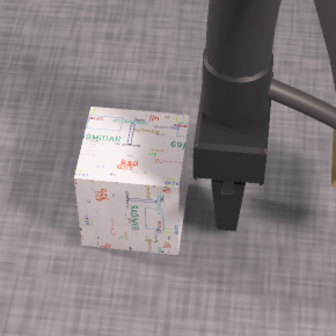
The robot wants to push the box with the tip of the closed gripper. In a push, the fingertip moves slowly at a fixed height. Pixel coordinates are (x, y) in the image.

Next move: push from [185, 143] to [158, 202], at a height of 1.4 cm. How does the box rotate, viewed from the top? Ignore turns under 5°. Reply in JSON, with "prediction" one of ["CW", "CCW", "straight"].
{"prediction": "CW"}
